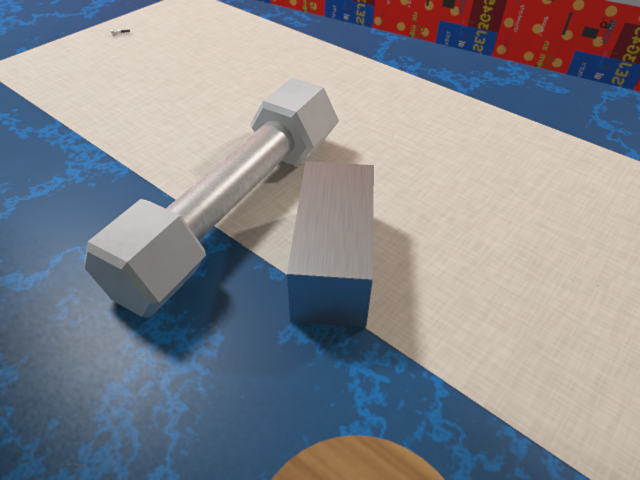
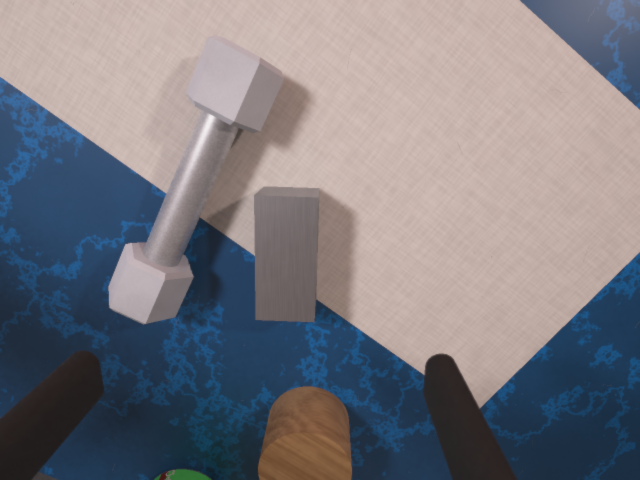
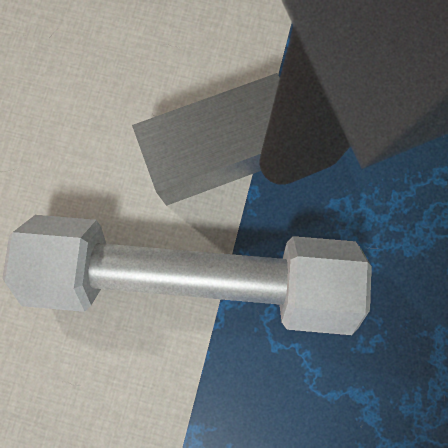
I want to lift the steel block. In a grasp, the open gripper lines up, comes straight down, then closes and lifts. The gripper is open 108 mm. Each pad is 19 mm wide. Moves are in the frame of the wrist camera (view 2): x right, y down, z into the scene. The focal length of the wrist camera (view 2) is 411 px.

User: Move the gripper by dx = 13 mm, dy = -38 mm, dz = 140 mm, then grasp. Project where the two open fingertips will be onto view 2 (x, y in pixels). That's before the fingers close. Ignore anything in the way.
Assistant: (230, 251) and (390, 251)

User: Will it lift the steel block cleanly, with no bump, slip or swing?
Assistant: Yes.
